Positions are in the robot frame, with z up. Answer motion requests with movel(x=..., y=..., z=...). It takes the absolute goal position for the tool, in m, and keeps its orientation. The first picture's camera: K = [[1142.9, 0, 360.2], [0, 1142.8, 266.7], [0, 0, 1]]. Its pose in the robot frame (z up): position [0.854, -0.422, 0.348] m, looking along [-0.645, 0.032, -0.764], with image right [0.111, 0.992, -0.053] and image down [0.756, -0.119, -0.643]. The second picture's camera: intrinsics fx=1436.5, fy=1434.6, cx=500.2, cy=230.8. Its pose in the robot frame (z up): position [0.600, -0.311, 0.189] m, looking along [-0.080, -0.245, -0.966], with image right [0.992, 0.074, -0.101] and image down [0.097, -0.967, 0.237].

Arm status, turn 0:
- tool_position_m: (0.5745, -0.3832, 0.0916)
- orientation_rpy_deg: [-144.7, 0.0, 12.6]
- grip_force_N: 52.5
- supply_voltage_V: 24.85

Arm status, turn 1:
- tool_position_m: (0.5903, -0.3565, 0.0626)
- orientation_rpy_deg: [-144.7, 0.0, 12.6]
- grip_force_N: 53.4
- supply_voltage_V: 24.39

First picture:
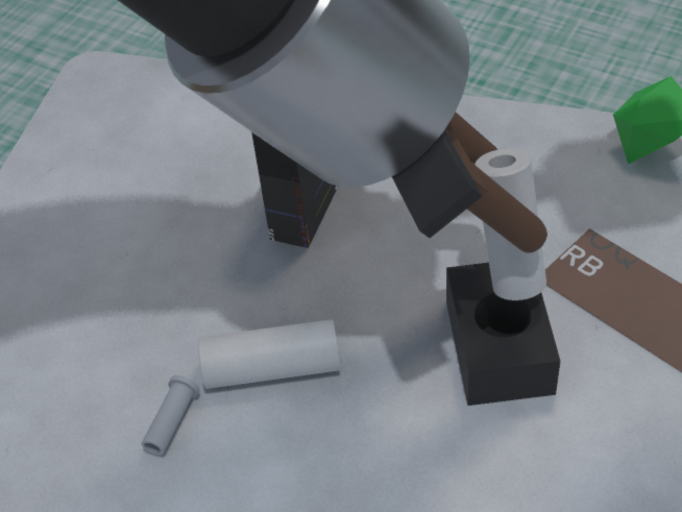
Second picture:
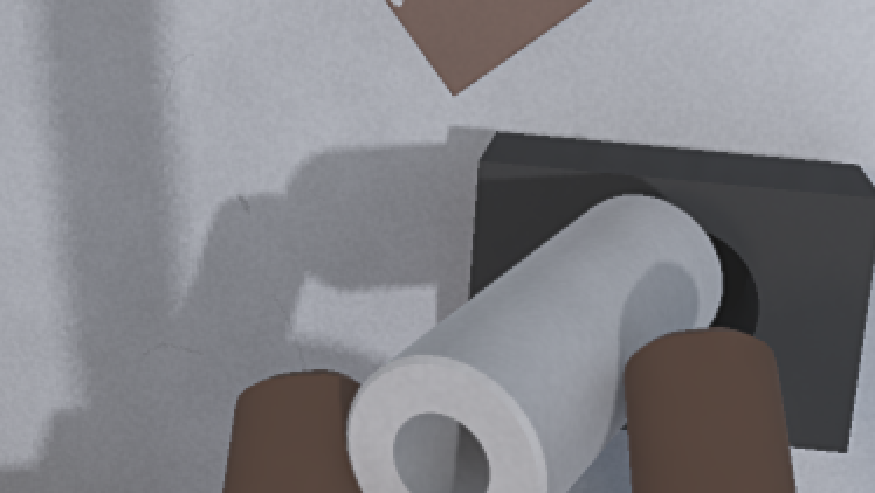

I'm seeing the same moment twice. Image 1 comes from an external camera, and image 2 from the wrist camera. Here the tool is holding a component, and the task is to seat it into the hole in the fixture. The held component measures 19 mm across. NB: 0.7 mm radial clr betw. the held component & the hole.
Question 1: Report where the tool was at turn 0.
(0.5745, -0.3832, 0.0916)
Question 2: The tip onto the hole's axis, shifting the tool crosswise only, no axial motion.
movel(x=0.5948, y=-0.3630, z=0.0626)
